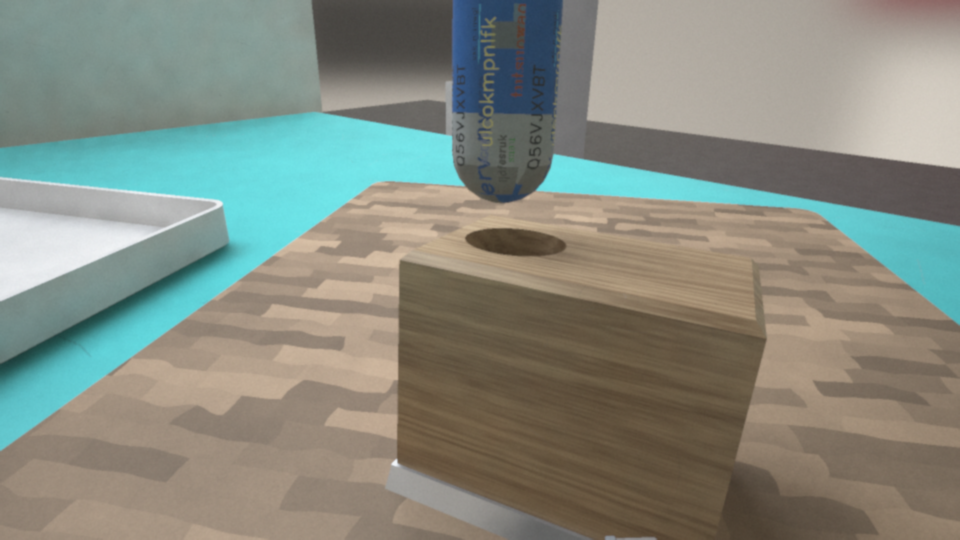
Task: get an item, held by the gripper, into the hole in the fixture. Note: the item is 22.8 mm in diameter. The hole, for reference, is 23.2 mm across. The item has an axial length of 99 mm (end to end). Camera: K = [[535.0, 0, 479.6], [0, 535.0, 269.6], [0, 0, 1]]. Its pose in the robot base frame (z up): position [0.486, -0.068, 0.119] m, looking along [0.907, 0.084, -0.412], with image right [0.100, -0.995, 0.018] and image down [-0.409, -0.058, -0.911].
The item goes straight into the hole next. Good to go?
Not yet. Tilt the item's back end 2 degrees right and 2 degrees towards the camera, pivoting on its tip. Move the item 4.1 mm right and 3.4 mm towards the camera. Then slide it straight in.
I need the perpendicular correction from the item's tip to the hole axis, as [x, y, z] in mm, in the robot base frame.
[-3.2, -4.2, 0.2]
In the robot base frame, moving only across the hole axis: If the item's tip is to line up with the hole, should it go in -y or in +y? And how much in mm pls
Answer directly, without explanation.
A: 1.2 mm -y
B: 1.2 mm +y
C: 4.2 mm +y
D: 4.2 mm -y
D
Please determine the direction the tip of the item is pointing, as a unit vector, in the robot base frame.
[-0.13, -0.01, -0.99]
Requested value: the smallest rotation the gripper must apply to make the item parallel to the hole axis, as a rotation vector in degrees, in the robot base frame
[2, -2, 0]
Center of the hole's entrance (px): (515, 241)
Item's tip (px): (500, 201)
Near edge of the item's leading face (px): (500, 203)
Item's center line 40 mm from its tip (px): (507, 10)
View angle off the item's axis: 81 degrees
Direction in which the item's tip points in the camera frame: [-0.02, 0.96, 0.29]
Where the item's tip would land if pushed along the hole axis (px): (498, 235)
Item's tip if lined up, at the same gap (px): (518, 206)
